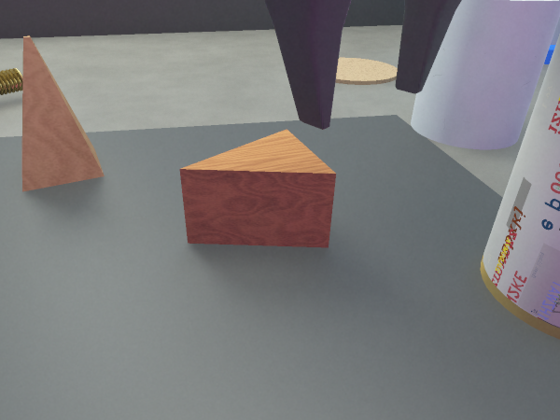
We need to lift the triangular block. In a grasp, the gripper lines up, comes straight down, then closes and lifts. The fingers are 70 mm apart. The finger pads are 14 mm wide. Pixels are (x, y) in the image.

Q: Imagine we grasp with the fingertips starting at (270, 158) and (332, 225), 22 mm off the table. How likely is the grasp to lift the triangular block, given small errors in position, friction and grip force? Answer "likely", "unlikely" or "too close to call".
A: likely
